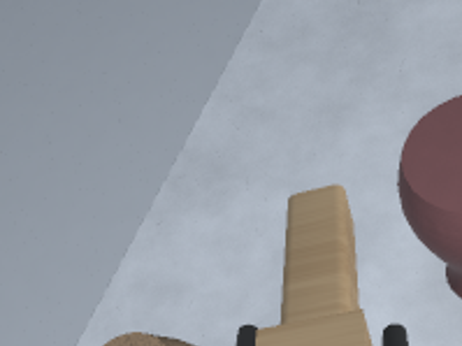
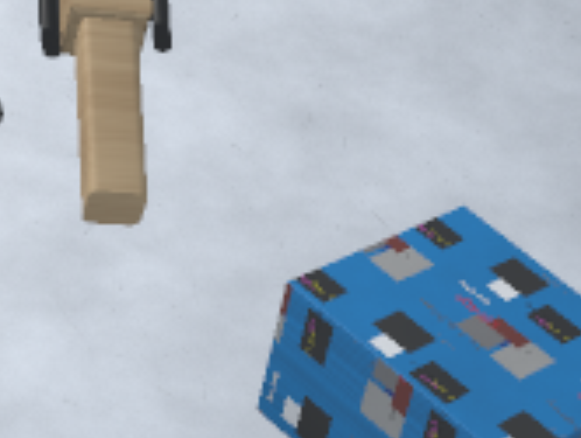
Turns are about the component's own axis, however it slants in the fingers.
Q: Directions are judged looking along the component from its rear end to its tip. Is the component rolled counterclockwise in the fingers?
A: yes
